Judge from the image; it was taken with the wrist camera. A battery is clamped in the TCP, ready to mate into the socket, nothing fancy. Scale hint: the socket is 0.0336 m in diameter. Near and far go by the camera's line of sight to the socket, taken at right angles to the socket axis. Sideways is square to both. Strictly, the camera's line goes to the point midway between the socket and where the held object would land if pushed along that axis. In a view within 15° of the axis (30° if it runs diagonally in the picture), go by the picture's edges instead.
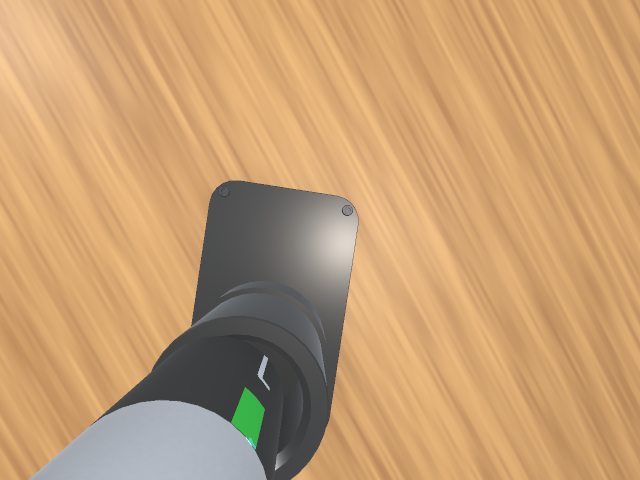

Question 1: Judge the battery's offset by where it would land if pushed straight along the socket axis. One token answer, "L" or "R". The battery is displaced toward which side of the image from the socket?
L

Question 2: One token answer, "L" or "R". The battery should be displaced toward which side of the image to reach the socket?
R
